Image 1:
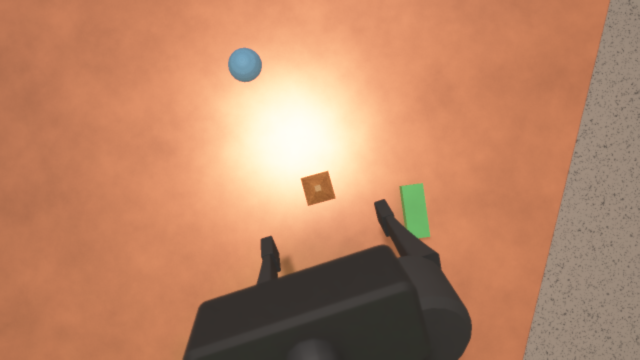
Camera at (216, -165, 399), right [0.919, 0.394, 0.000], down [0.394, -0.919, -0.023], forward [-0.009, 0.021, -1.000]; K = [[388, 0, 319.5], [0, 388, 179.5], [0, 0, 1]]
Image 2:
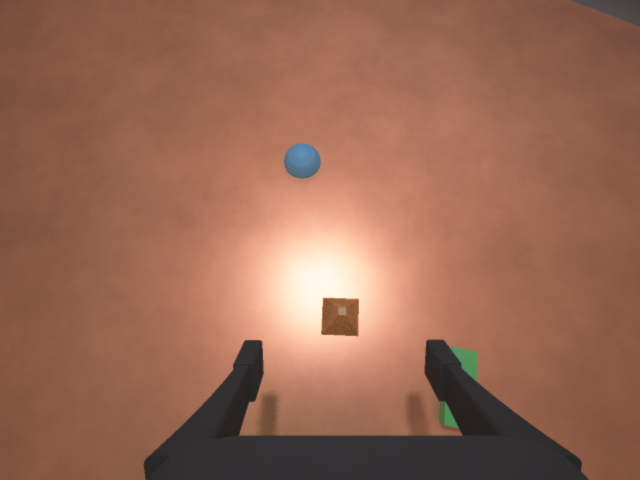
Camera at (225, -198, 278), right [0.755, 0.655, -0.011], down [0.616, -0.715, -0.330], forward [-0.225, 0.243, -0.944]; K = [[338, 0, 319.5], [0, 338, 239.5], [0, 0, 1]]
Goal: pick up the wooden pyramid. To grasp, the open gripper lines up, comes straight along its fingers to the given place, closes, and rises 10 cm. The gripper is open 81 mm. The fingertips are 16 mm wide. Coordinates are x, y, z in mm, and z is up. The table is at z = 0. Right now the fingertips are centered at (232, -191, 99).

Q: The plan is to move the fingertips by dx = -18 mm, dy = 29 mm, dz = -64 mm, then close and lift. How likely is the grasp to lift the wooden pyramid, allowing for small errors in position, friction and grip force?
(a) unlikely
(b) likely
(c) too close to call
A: c

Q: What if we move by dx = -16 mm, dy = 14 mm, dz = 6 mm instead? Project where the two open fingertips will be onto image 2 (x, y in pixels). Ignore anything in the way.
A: (257, 313) and (417, 312)

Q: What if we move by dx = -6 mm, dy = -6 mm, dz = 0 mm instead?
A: (245, 359) and (407, 358)

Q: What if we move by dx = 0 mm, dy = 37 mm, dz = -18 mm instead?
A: (313, 306) and (453, 305)

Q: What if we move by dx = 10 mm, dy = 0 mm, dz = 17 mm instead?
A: (273, 373) and (454, 372)

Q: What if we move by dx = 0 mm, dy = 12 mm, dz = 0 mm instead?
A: (280, 338) and (439, 337)

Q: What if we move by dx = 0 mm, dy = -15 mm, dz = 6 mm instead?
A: (238, 383) and (409, 382)

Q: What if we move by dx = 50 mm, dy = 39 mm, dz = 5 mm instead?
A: (391, 366) and (560, 365)

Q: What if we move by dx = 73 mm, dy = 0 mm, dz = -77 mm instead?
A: (360, 432) and (482, 432)
